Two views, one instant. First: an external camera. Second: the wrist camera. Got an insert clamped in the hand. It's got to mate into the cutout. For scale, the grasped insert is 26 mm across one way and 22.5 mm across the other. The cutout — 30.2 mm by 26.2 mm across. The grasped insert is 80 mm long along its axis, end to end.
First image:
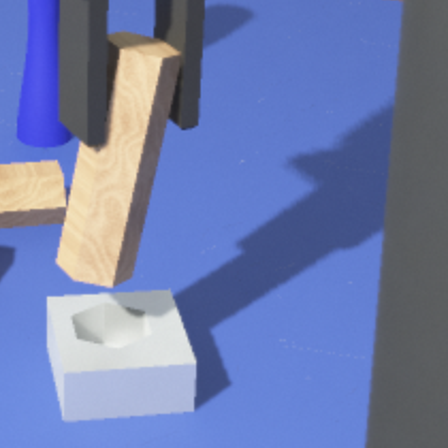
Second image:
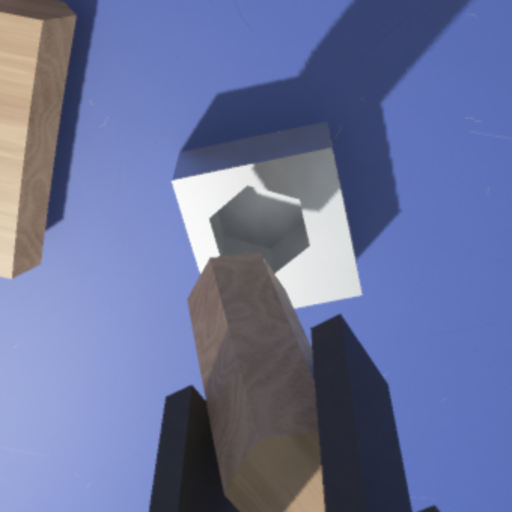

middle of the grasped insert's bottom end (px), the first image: [94, 270]
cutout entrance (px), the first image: [111, 324]
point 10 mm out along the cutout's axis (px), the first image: [111, 300]
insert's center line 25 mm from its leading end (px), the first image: [108, 202]
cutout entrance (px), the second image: [259, 232]
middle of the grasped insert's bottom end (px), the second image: [236, 294]
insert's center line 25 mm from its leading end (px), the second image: [251, 340]
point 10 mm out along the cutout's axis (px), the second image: [259, 249]
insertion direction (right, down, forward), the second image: [-0.04, -0.46, 0.89]
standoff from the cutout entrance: 25 mm
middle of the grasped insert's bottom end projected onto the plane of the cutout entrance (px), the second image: [239, 248]
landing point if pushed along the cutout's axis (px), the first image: [93, 331]
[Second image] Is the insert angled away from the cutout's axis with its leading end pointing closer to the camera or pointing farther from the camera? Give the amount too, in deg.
8.1 degrees farther
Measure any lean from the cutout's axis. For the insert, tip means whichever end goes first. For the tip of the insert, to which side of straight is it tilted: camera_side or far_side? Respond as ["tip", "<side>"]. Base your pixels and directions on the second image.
["tip", "far_side"]
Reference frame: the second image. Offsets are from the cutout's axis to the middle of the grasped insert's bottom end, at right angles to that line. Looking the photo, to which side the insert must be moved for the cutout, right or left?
Right
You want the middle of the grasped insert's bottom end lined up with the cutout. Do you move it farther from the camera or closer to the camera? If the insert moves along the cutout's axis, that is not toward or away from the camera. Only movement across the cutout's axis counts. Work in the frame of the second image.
closer
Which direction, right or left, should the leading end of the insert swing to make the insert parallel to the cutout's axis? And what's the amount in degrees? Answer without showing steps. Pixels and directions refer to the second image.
9.2 degrees right
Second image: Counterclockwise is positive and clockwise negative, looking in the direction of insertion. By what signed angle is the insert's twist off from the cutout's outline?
+18.0°
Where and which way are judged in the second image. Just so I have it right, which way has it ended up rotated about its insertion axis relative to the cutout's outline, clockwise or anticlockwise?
Anticlockwise
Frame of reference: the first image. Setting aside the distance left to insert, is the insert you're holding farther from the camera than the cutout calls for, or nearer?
Nearer
